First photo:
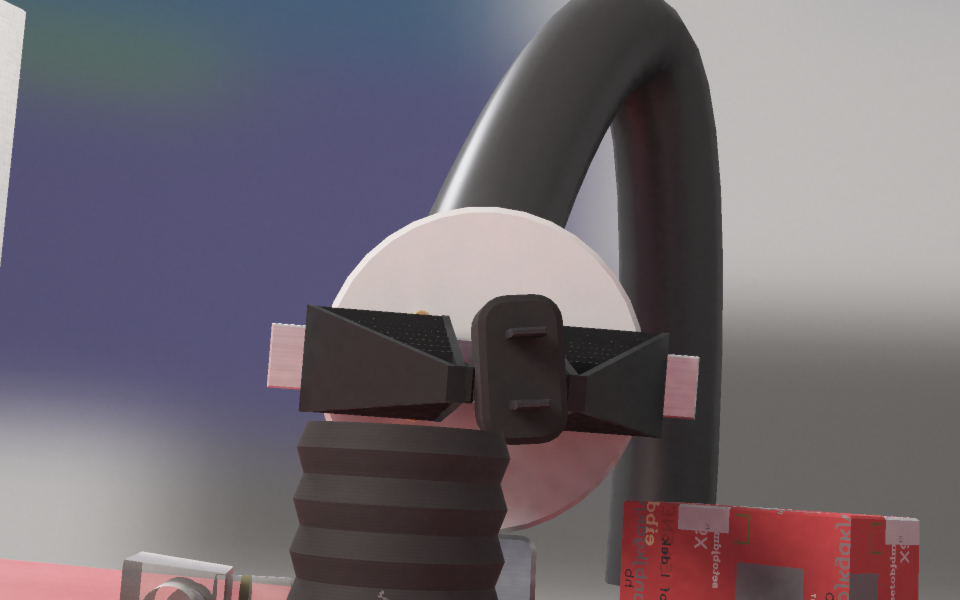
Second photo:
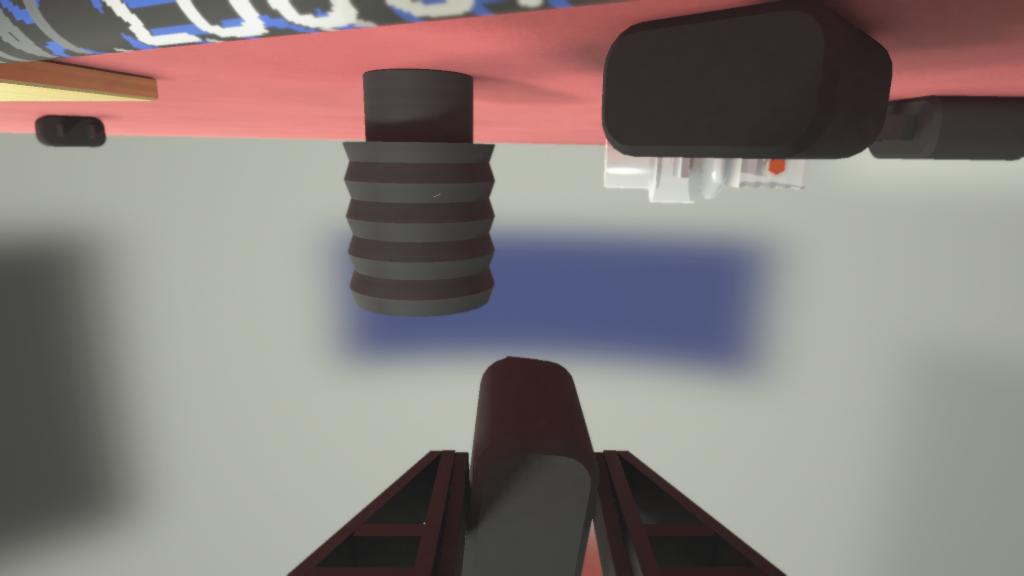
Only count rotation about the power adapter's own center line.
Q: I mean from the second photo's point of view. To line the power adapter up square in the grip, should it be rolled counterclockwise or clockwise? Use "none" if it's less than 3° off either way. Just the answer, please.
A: Counterclockwise
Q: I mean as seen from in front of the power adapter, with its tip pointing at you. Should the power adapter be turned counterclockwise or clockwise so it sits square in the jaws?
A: Clockwise
